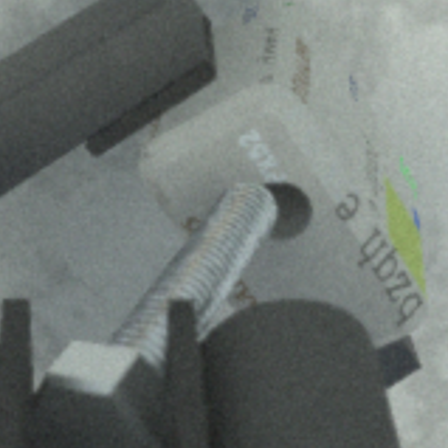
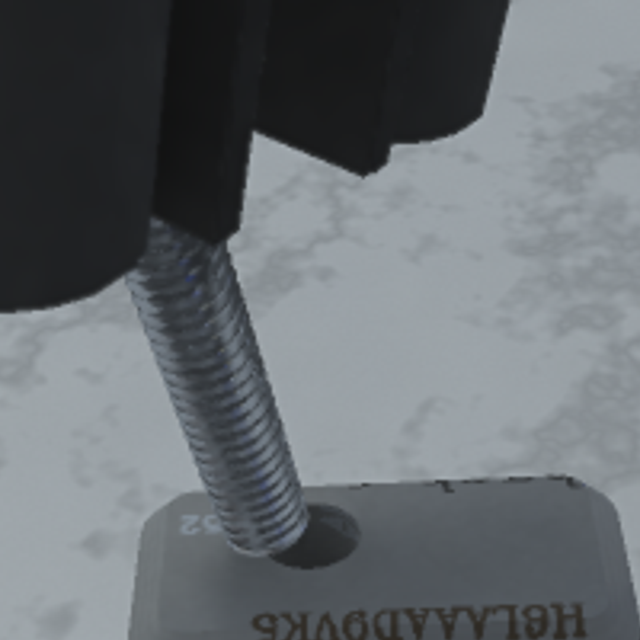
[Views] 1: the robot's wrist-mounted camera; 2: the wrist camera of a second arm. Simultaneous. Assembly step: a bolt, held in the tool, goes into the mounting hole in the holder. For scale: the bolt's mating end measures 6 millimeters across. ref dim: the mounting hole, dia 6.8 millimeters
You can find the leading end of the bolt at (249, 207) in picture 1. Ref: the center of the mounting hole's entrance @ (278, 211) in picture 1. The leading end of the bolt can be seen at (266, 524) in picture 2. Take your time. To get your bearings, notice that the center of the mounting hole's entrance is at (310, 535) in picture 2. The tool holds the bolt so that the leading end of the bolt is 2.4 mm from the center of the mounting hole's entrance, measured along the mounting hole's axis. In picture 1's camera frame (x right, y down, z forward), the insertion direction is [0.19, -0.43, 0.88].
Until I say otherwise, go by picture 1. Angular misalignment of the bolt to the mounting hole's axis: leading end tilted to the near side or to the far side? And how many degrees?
0.7 degrees to the far side
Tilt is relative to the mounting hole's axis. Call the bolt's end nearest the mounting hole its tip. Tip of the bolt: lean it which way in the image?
Left
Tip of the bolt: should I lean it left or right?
Left.
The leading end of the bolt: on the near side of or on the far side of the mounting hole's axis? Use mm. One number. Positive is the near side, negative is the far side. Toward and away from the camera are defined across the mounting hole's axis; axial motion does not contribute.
1.3
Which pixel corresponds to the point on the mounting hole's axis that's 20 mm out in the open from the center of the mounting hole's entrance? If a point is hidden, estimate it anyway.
(265, 324)
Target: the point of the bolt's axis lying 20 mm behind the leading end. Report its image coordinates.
(176, 309)
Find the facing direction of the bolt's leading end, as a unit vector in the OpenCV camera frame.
[0.42, -0.38, 0.83]
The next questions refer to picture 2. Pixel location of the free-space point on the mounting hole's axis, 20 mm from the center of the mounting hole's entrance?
(295, 272)
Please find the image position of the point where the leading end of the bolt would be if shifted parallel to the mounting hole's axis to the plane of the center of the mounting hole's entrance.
(268, 551)
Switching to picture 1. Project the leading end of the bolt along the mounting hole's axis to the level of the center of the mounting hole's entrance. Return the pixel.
(251, 196)
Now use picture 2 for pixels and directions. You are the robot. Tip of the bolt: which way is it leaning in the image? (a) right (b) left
a
